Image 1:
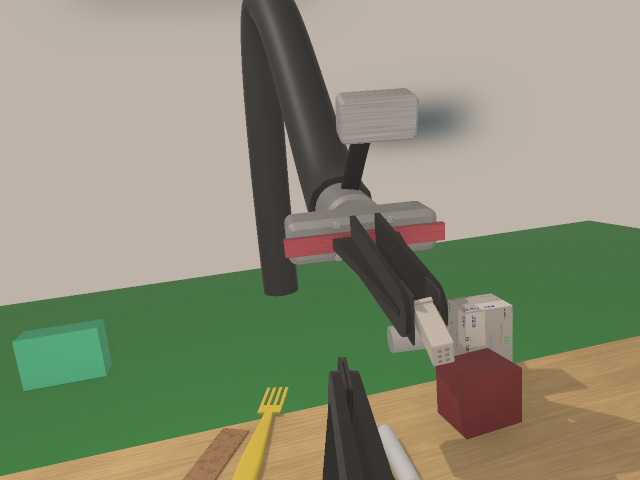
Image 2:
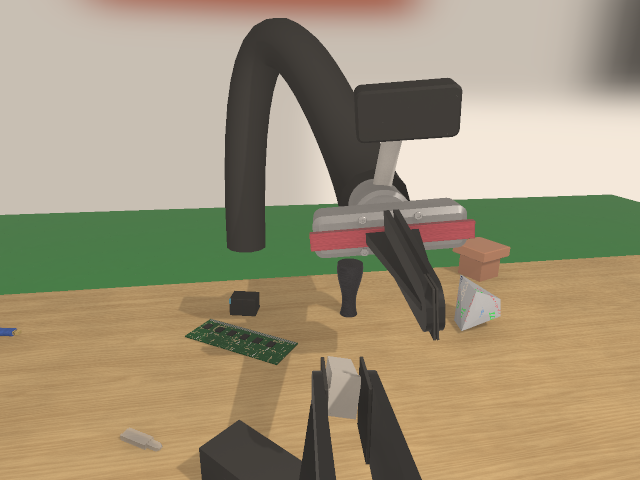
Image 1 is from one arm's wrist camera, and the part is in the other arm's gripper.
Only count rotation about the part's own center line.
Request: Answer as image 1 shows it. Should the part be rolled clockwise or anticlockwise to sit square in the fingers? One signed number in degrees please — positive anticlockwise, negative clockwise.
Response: -8
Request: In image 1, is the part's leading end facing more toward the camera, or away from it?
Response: Toward
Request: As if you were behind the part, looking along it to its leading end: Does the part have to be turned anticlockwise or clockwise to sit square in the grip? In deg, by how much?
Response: 8 degrees anticlockwise
